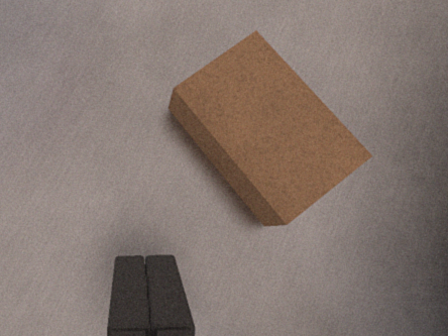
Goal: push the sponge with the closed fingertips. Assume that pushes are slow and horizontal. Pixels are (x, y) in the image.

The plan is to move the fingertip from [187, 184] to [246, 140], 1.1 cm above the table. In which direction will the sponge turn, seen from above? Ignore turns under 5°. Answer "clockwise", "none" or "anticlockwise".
none
